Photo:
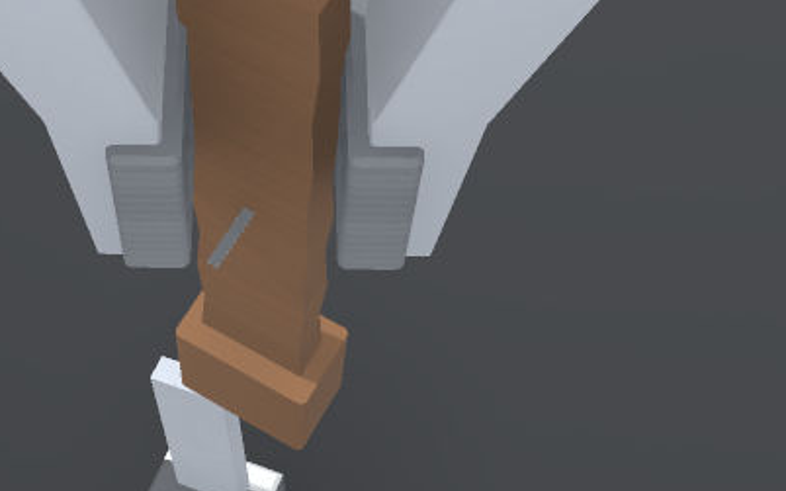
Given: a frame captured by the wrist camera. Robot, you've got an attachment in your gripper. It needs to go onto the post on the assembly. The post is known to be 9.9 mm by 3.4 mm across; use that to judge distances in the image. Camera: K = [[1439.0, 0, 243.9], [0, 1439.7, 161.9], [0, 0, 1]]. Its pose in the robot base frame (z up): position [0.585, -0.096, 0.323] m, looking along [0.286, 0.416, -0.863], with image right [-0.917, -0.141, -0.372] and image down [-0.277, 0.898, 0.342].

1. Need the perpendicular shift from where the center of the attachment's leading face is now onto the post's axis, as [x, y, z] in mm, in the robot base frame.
[9.4, 0.5, 0.9]

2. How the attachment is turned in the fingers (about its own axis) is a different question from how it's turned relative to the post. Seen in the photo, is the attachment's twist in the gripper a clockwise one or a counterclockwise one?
It's a clockwise twist.

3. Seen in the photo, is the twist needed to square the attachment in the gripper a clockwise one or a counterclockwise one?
It's a counterclockwise twist.

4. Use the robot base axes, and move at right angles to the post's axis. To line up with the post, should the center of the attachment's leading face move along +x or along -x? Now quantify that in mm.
+x, 9.4 mm

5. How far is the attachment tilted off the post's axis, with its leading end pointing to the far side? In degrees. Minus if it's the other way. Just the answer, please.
6

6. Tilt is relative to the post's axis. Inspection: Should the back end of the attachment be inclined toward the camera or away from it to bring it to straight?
The back end should be inclined 6° away from the camera.

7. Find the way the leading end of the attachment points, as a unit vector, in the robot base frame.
[0.10, 0.81, -0.57]

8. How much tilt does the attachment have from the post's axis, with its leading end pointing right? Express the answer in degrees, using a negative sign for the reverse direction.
-3

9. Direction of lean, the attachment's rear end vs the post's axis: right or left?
right

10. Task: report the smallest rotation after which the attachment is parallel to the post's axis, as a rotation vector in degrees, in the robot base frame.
[4, 3, 5]

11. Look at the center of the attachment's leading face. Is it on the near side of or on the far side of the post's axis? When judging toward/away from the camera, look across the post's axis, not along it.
near side

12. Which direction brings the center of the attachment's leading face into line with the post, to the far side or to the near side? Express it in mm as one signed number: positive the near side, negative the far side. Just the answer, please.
-4.1

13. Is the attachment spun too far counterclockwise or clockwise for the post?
Clockwise

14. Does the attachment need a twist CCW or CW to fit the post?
It needs an 8° twist CCW.
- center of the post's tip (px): [191, 379]
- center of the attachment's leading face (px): [261, 382]
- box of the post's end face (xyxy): [150, 355, 232, 403]
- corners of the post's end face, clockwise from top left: [161, 355], [232, 380], [221, 403], [150, 377]
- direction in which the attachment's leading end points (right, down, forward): [0.01, 0.51, 0.86]
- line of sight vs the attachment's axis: 22 degrees
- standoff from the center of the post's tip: 3.6 mm
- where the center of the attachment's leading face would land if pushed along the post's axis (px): [263, 396]
